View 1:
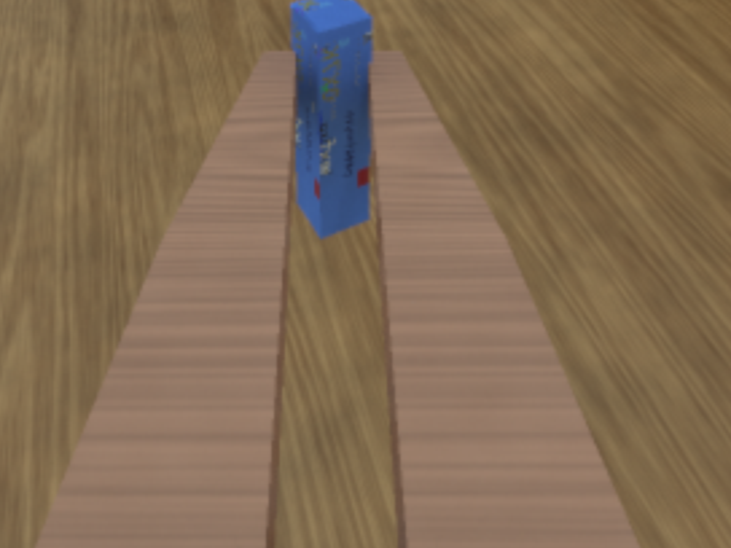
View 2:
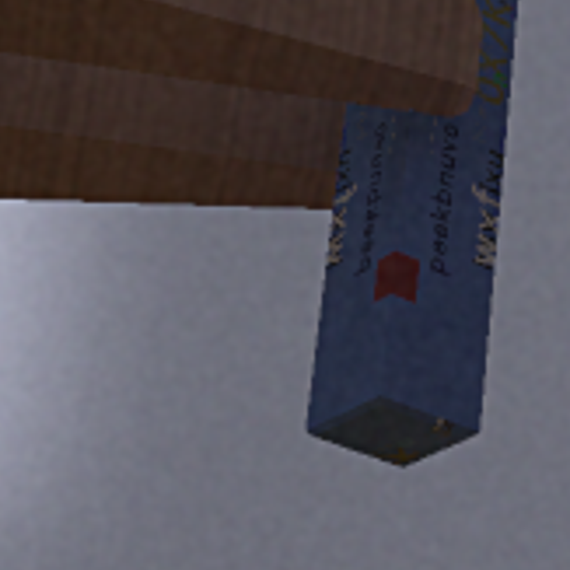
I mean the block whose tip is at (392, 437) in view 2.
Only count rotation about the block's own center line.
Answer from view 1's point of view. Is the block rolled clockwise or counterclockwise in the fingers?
counterclockwise

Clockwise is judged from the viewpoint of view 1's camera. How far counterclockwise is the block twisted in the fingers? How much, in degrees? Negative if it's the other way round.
+27
